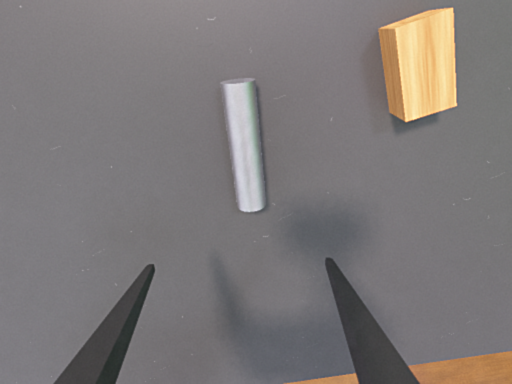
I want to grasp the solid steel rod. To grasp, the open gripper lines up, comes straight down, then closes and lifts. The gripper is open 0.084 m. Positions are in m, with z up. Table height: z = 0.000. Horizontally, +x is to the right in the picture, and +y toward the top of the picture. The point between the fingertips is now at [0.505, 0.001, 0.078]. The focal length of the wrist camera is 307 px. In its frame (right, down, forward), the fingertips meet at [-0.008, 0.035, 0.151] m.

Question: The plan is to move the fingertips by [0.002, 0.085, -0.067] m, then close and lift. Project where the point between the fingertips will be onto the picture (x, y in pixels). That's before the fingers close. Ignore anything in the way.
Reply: [244, 65]

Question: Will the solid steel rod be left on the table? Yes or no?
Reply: Yes

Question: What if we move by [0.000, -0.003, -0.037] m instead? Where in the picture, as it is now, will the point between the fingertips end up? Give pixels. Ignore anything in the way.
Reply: [241, 226]

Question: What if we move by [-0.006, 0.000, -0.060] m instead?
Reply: [234, 203]
